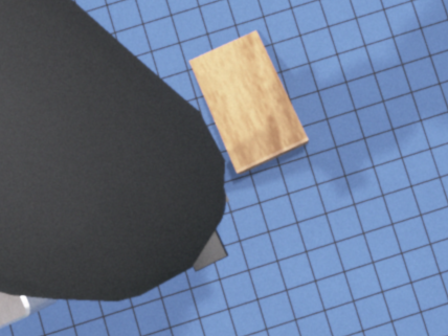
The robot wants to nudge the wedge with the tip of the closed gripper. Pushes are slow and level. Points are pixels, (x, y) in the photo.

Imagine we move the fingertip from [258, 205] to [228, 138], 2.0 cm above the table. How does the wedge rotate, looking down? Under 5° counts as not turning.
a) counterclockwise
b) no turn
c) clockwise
c
